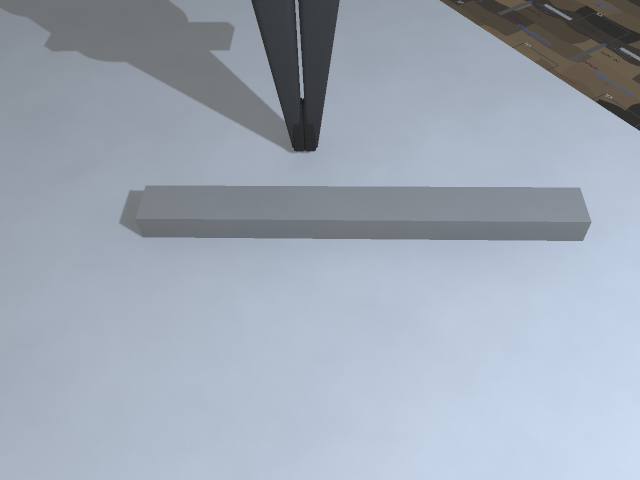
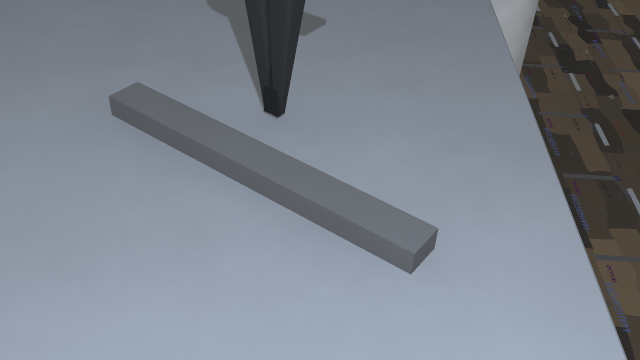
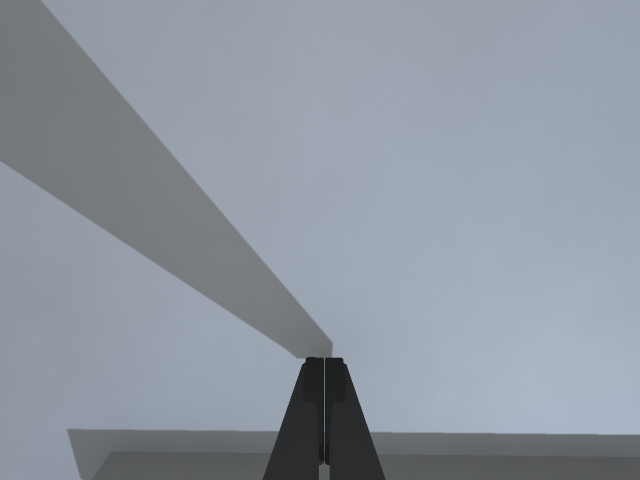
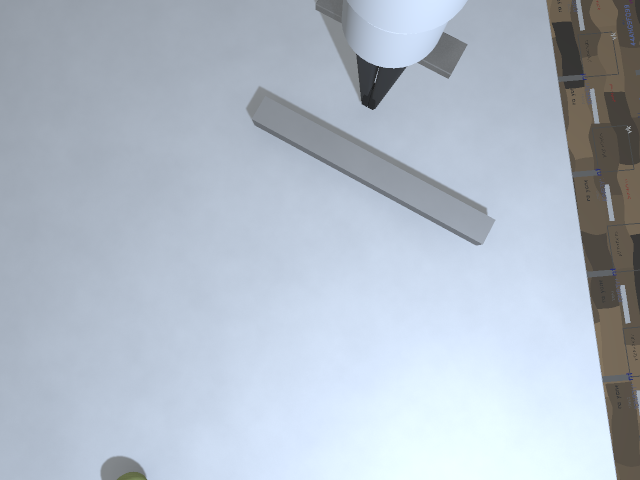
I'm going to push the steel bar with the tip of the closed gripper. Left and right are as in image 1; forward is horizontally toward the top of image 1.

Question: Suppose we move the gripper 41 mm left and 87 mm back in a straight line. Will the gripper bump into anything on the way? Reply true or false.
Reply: true
